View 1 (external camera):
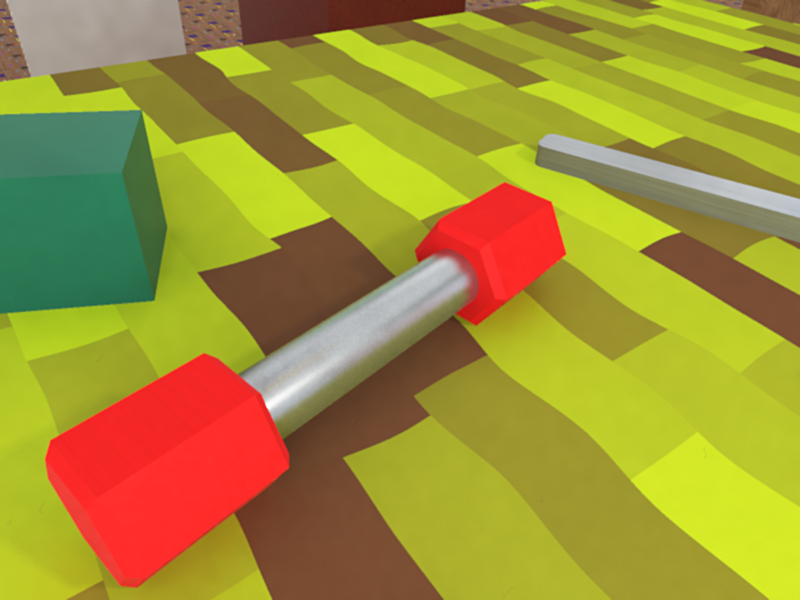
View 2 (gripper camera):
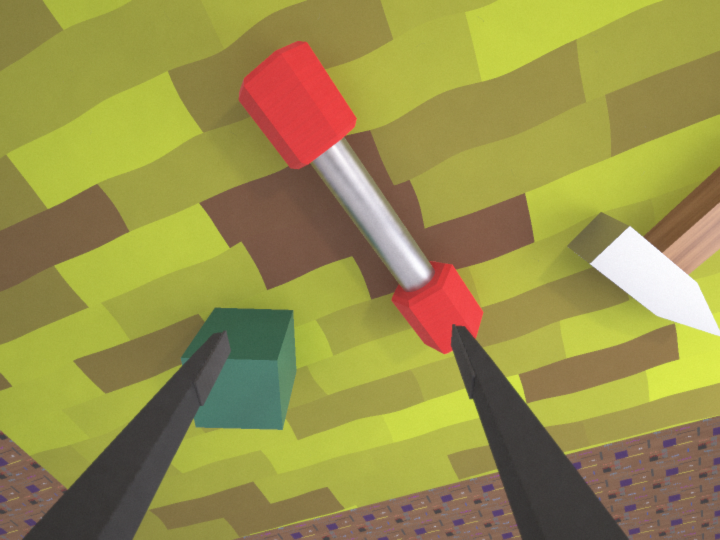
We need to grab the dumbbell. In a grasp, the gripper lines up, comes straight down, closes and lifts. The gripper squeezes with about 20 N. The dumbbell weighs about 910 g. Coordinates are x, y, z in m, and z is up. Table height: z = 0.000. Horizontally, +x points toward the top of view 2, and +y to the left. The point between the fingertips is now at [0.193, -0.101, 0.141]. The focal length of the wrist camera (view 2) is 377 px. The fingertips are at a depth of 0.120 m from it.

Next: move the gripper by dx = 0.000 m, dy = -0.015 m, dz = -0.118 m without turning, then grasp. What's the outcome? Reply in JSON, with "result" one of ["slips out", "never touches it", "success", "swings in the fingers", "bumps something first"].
{"result": "slips out"}
